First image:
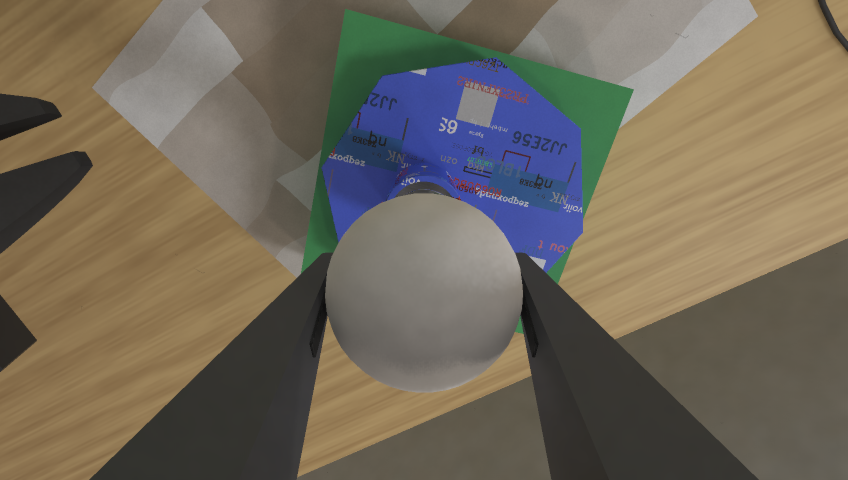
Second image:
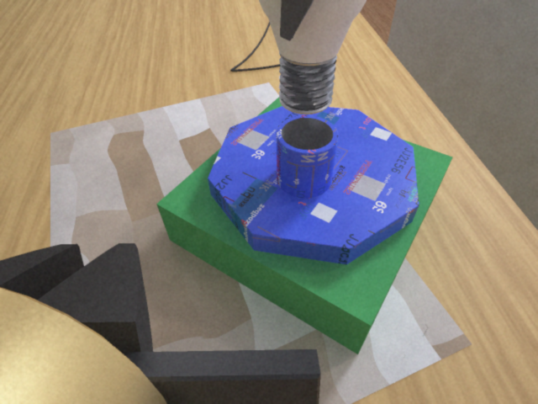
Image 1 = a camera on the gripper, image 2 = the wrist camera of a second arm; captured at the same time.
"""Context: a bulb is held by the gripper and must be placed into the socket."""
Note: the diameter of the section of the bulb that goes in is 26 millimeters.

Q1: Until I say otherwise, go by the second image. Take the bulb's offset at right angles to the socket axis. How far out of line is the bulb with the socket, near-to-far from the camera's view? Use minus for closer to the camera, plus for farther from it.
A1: +1 mm
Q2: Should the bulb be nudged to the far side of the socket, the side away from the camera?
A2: No
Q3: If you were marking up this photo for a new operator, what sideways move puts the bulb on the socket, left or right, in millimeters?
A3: Right, 2 mm
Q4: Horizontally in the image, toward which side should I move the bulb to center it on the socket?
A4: The right.
